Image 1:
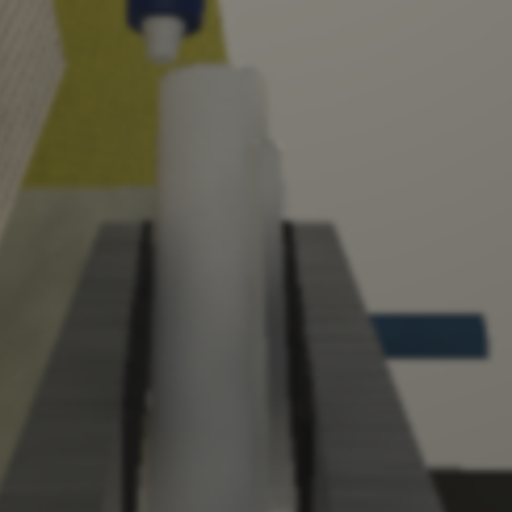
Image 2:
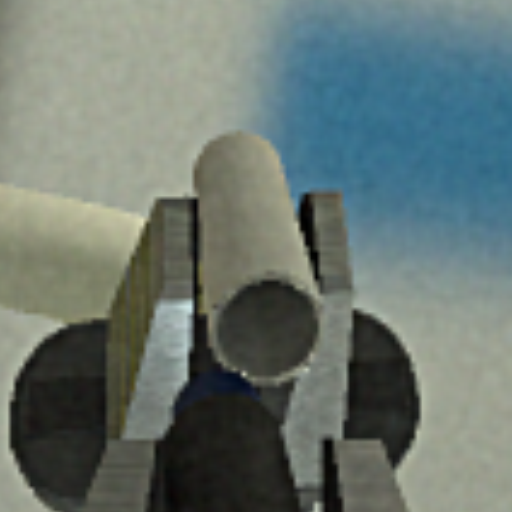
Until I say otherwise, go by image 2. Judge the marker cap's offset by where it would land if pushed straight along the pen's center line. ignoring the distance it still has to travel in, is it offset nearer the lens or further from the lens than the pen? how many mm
nearer the lens, 6.0 mm
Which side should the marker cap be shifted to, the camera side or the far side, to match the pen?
The far side, 6.0 mm.
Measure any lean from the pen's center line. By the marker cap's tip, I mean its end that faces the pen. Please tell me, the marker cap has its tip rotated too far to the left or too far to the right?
Too far to the left.
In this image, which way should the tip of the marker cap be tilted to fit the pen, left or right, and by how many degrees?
Right, 2 degrees
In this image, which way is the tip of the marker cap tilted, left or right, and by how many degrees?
Left, 2 degrees
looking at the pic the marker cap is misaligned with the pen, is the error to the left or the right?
to the right
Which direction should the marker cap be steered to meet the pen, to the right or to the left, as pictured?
It should be steered to the left.
